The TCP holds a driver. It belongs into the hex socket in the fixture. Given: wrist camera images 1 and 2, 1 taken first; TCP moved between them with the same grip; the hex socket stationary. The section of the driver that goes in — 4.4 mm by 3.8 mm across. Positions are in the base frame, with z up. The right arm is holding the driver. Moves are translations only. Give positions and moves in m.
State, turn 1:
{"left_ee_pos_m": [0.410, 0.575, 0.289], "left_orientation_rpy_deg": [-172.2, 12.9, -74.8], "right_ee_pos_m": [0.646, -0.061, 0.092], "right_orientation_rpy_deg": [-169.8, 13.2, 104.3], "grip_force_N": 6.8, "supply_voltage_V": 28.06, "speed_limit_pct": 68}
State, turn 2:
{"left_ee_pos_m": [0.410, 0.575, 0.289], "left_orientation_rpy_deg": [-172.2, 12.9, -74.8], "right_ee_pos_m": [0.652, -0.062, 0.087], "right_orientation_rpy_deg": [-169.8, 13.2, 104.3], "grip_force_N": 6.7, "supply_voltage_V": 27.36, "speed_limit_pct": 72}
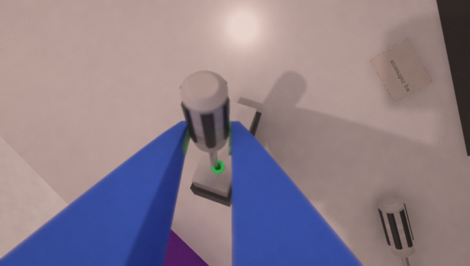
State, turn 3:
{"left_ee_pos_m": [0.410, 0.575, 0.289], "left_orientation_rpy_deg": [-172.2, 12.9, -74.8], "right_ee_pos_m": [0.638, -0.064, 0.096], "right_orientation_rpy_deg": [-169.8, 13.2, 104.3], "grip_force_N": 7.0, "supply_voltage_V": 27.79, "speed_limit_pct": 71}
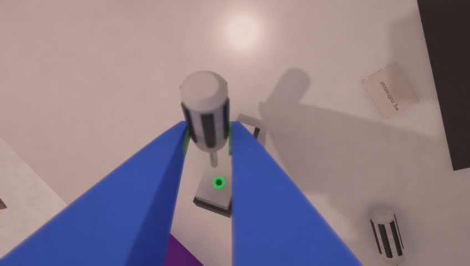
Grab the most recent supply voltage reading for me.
27.79 V
